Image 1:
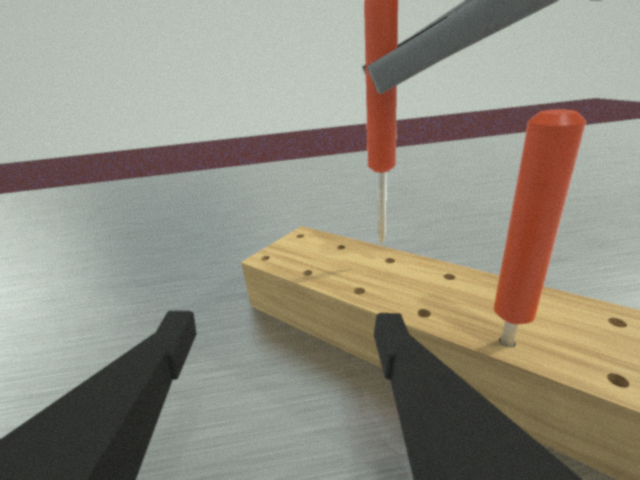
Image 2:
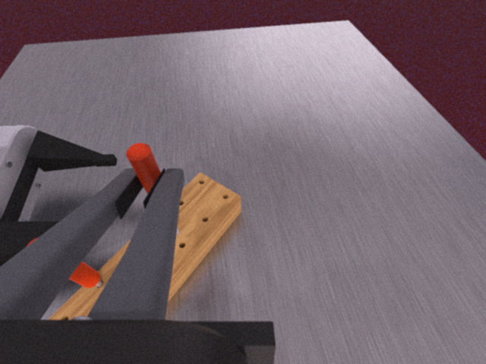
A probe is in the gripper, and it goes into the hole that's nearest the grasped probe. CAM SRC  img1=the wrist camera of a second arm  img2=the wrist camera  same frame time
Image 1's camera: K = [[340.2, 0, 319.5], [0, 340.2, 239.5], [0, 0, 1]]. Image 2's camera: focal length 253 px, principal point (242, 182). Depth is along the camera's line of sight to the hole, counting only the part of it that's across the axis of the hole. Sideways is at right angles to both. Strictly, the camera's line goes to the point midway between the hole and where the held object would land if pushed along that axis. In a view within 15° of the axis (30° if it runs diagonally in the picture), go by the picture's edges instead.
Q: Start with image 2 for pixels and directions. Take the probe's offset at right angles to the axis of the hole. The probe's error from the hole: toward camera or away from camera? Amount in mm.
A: Away from camera, 3.8 mm.

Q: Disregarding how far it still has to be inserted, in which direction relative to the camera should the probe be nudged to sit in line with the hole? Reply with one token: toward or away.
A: toward

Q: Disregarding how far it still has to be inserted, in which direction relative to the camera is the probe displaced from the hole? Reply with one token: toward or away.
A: away
